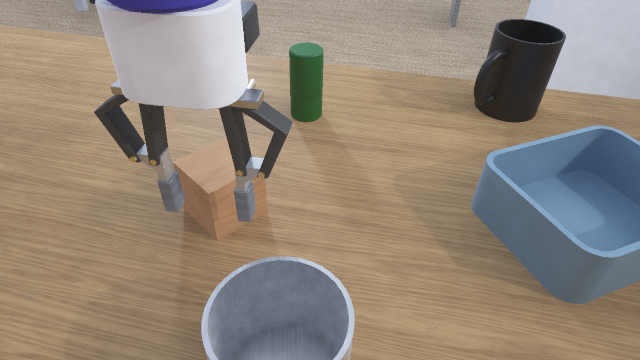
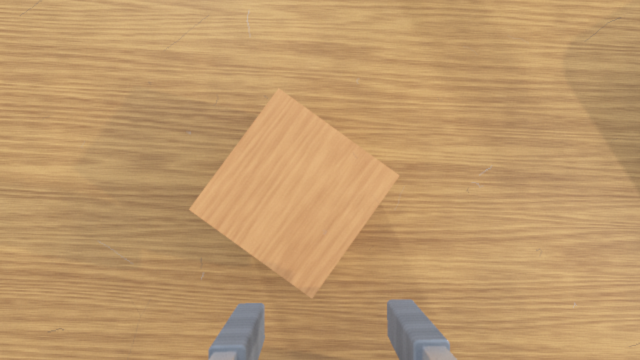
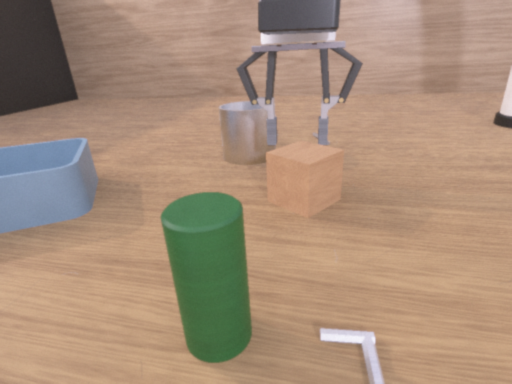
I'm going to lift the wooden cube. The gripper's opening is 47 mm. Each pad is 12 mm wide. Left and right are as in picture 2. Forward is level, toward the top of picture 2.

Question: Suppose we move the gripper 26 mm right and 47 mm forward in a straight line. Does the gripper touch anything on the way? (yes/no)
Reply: yes
